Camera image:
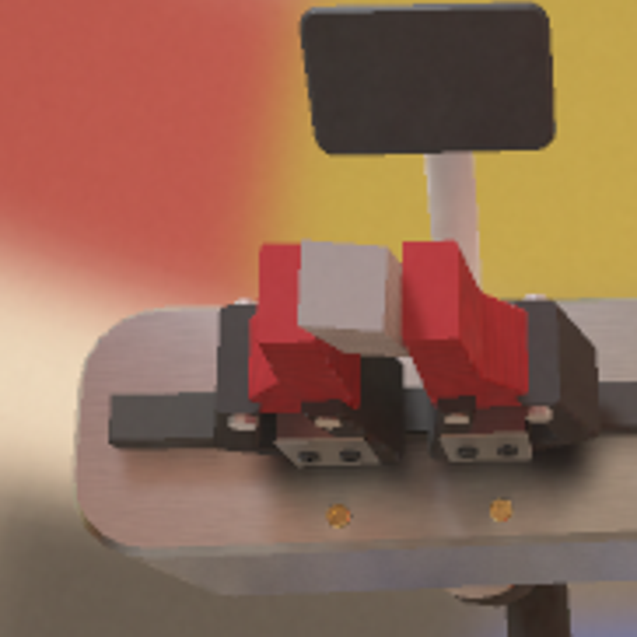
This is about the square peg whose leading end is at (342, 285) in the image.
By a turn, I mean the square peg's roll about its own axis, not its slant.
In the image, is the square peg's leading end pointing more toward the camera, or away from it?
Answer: Toward
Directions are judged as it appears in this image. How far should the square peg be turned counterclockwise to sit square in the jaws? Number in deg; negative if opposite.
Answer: 6
